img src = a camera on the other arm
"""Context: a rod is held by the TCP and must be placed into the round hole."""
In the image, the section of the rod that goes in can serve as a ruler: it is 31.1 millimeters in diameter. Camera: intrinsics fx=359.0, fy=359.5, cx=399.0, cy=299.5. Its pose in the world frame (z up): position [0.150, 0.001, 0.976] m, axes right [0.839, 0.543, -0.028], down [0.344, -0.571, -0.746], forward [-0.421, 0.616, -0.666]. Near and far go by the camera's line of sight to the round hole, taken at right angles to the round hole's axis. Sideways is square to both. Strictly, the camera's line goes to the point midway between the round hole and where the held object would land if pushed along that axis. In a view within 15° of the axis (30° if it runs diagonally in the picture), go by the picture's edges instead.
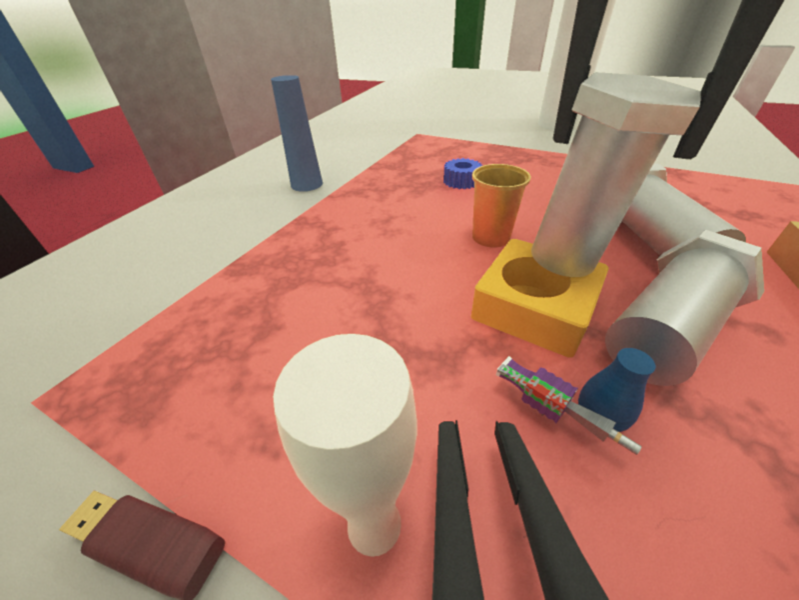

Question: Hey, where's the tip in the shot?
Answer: (562, 256)

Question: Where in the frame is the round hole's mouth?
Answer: (535, 275)

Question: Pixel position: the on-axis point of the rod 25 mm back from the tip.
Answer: (583, 212)

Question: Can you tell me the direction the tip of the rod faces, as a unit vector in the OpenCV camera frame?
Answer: [-0.05, 0.71, 0.70]

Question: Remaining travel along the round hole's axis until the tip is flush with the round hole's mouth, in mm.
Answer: 3 mm

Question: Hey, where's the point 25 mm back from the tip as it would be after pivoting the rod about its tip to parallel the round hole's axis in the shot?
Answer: (578, 211)

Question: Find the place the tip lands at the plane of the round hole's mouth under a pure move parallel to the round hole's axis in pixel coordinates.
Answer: (561, 261)

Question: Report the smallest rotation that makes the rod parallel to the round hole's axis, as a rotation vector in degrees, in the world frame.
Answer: [0, -5, 0]

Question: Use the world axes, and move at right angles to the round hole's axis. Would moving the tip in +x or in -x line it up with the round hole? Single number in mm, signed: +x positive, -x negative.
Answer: -7

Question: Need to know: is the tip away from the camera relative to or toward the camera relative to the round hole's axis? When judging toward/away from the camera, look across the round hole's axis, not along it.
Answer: Away

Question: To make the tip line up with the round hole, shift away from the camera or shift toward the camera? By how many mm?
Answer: 17 mm toward

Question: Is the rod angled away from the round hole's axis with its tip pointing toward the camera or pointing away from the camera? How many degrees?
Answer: 1° away

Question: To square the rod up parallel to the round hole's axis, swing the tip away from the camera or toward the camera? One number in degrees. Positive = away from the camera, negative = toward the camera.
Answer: -1

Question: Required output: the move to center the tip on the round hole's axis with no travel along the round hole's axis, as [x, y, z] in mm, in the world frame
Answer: [-7.5, -17.8, 0.0]

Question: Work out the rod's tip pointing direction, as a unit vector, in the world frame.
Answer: [-0.09, 0.00, -1.00]

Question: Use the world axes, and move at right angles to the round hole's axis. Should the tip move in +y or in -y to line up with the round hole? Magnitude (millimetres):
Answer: 18 mm -y
